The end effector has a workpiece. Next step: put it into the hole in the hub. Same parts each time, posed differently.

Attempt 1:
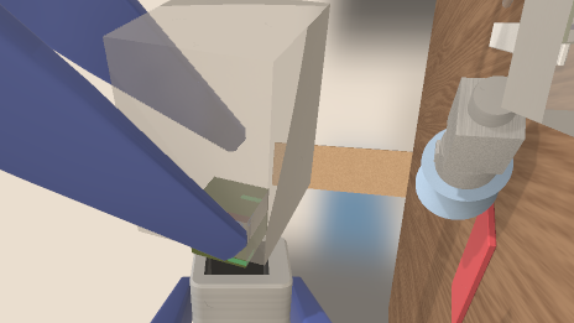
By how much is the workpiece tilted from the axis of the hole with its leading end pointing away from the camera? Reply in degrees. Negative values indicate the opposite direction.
9

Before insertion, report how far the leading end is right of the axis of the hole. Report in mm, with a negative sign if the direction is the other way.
-2.4

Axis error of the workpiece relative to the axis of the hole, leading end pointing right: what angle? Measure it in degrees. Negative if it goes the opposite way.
0

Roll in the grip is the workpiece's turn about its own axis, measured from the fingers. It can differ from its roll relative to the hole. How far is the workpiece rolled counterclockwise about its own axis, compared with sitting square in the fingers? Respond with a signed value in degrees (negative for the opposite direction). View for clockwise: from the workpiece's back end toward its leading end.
-22
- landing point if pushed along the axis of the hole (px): [230, 267]

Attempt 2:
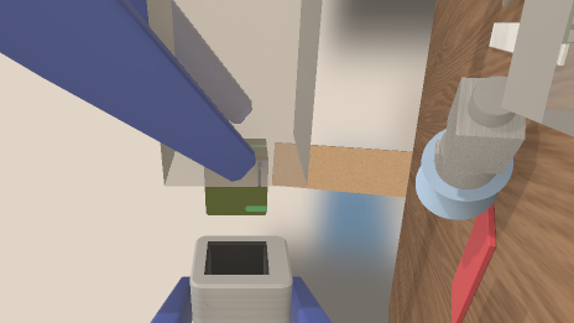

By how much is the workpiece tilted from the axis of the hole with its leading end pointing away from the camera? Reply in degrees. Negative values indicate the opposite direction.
0

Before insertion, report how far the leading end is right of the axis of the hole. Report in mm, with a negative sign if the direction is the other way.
0.0

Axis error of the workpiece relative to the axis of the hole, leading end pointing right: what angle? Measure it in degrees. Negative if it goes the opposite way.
0

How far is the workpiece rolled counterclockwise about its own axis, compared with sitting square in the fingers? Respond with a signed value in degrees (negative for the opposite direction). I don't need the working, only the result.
0
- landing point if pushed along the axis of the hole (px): [236, 257]

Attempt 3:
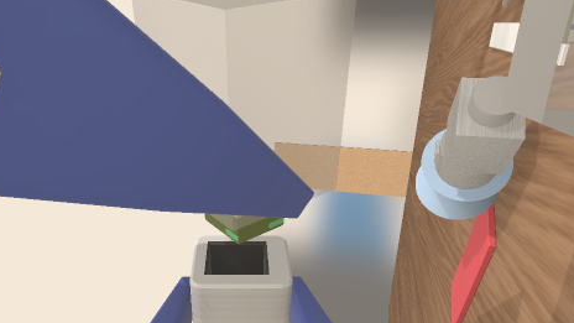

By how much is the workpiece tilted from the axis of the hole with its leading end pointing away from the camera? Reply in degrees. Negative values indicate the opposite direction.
3

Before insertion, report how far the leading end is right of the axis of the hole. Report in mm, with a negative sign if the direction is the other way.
2.7

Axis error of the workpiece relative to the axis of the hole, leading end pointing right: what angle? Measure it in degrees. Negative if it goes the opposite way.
1

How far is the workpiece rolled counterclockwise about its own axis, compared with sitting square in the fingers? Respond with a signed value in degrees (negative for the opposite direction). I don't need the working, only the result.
0
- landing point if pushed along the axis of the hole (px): [244, 257]

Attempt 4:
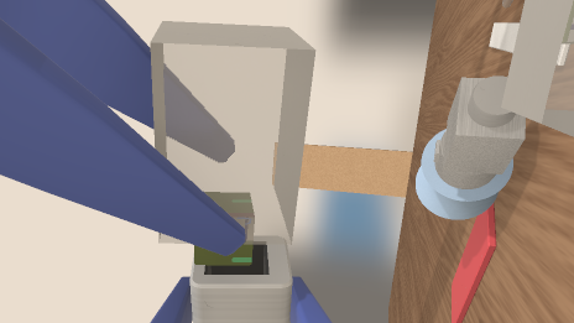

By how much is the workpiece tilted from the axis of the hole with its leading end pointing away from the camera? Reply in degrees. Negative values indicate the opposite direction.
-1

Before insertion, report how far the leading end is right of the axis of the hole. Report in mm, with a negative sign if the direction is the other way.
-5.7

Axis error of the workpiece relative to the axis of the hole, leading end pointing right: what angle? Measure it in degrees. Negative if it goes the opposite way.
-3

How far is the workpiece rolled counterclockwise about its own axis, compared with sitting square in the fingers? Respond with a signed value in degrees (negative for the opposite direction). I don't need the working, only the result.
-1
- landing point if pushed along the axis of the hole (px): [222, 258]
